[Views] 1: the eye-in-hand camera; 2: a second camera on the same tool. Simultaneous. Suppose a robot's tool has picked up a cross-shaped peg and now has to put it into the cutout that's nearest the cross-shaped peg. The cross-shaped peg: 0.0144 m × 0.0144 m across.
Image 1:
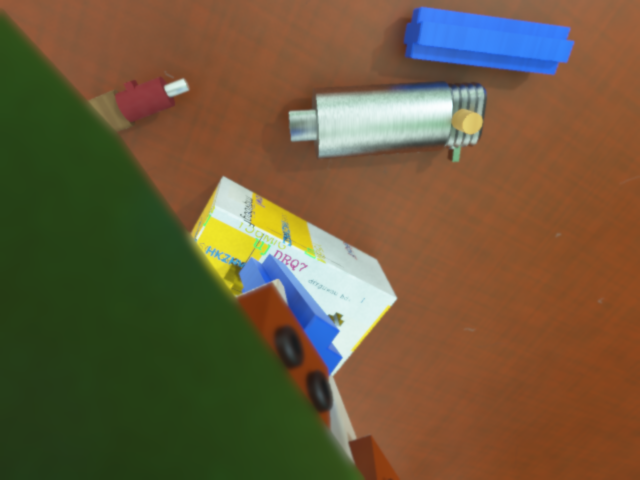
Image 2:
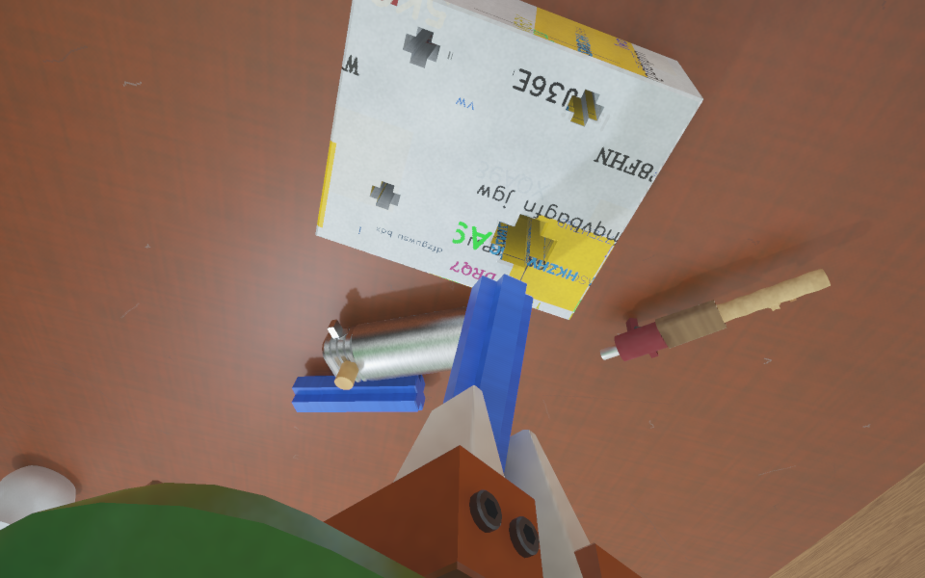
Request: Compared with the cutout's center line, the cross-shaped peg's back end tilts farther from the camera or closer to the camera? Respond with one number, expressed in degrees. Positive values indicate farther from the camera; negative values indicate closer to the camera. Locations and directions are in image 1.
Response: -16
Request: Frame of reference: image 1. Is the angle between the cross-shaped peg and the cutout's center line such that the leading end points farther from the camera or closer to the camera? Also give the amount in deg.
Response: 16° farther
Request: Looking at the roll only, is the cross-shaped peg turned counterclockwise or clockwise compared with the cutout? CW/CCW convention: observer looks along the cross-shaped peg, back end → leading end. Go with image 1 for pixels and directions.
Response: clockwise
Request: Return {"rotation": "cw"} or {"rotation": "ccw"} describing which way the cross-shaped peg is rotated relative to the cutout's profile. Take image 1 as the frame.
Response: {"rotation": "cw"}
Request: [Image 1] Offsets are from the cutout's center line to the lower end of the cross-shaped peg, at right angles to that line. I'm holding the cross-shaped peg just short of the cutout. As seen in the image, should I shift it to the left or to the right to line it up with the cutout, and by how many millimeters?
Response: To the left, 5.3 mm
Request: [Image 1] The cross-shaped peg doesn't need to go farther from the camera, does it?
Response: Yes, it does.
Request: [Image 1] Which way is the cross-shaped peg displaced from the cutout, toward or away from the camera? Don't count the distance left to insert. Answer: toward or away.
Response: toward
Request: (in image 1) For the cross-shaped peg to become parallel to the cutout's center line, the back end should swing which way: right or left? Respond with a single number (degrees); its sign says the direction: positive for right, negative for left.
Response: -8
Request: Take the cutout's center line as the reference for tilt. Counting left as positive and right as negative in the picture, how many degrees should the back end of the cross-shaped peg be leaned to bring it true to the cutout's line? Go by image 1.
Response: 8°
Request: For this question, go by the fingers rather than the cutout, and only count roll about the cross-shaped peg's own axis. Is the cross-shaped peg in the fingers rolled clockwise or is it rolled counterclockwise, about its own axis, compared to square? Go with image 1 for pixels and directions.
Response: counterclockwise
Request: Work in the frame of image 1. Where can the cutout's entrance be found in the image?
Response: (247, 281)
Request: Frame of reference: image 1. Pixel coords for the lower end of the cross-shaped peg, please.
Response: (263, 276)
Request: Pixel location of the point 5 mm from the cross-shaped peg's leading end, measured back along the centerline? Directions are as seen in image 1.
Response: (266, 281)
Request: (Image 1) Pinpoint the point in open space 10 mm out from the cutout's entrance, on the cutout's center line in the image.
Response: (246, 297)
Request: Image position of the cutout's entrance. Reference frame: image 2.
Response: (521, 242)
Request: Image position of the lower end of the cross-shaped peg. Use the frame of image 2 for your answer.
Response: (502, 290)
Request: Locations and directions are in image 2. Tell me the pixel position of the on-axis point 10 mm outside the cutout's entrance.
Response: (520, 265)
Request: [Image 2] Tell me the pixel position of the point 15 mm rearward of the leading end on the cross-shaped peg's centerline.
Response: (492, 341)
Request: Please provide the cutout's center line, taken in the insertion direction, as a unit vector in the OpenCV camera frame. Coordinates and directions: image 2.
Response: [0.13, -0.61, 0.78]
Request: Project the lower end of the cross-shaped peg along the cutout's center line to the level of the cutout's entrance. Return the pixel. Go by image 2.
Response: (505, 269)
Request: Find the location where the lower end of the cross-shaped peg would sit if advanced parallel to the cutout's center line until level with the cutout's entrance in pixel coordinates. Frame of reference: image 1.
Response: (263, 261)
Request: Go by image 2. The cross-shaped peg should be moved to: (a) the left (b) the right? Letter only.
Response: b
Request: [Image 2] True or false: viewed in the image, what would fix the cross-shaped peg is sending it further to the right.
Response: True
